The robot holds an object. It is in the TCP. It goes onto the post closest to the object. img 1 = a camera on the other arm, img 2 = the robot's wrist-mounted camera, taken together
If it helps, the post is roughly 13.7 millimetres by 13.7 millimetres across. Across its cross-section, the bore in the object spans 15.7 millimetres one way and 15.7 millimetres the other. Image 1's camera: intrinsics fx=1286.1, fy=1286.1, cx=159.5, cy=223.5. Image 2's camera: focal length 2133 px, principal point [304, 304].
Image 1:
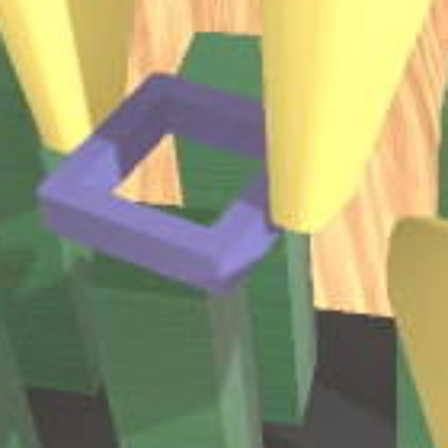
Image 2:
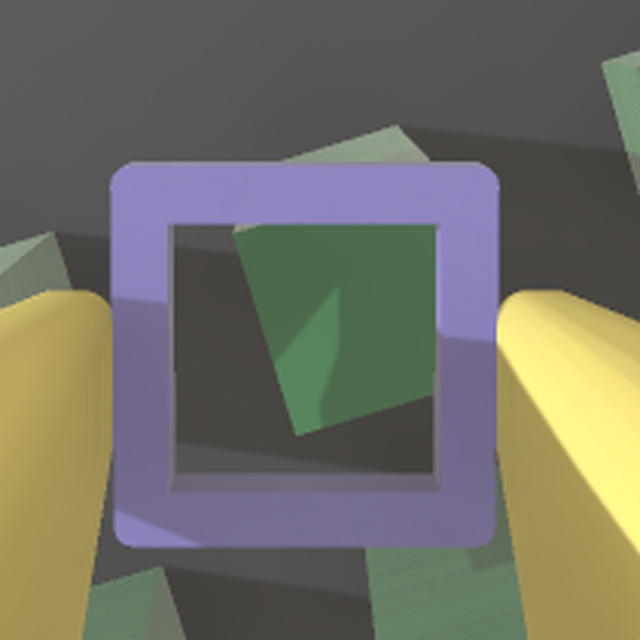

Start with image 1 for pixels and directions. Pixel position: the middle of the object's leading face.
[191, 196]
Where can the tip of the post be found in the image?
[160, 247]
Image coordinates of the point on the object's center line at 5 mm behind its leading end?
[186, 159]
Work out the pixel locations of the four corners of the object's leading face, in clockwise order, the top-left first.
[160, 108], [337, 162], [228, 301], [42, 230]
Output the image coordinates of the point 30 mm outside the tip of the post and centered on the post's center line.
[121, 14]
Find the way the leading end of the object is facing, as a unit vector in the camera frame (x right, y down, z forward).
[0.12, 0.73, 0.67]
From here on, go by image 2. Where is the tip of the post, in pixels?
[367, 304]
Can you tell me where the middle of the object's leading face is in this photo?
[304, 345]
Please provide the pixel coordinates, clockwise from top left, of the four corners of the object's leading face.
[118, 160], [491, 160], [487, 525], [122, 525]
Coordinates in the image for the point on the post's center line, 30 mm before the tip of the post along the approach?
[384, 381]
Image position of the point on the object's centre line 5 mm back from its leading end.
[304, 357]
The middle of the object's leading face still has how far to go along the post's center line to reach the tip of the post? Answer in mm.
7.7 mm
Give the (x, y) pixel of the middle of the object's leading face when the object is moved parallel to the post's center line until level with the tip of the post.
[304, 327]
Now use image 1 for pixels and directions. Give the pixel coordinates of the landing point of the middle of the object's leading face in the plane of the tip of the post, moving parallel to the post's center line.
[199, 250]
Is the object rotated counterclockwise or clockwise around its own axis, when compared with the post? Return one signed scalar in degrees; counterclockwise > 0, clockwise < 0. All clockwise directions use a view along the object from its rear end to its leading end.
-17.1
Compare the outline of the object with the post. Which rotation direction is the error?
Clockwise
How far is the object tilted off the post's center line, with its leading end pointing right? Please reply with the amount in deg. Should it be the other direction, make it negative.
0.0
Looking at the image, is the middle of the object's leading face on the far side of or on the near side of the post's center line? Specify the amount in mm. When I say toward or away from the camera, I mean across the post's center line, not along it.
Near side, 1.3 mm
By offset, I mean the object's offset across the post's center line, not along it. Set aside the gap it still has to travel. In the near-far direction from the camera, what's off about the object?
It's too near the camera.
